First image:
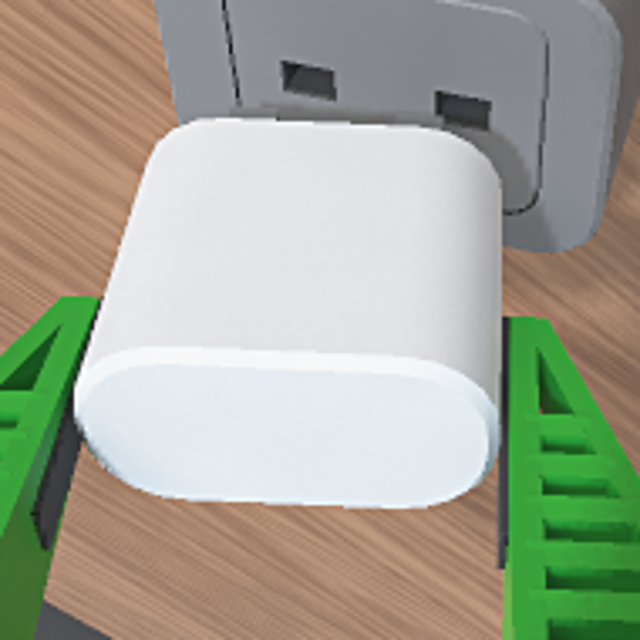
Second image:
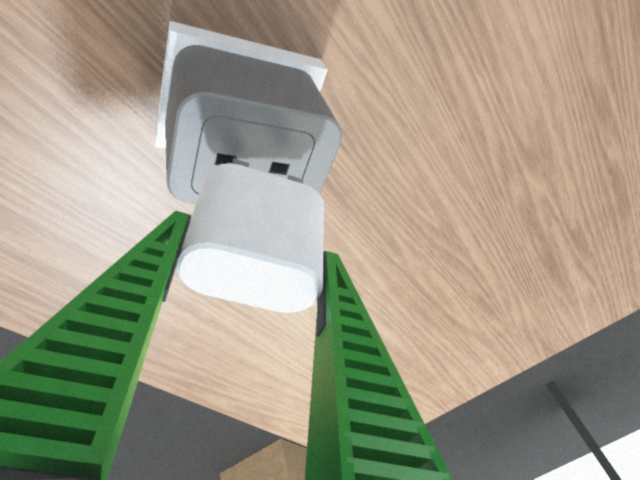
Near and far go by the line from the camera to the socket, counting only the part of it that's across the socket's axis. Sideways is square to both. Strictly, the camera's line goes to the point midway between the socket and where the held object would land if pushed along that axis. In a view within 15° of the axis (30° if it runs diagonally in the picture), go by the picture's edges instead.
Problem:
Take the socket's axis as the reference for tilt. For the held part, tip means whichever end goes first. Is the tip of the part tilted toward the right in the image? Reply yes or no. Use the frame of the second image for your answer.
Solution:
yes

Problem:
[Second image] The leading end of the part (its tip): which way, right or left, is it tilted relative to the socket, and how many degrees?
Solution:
Right, 15.4°

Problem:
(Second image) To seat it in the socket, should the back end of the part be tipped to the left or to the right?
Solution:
right

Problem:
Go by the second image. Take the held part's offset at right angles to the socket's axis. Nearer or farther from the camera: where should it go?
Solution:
nearer

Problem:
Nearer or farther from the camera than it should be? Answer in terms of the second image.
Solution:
farther

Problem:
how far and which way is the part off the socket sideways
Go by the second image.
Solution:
5 mm right

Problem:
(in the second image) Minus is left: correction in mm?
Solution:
-5 mm

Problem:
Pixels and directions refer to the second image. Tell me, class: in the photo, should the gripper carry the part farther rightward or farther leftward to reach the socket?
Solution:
It should carry it farther leftward.
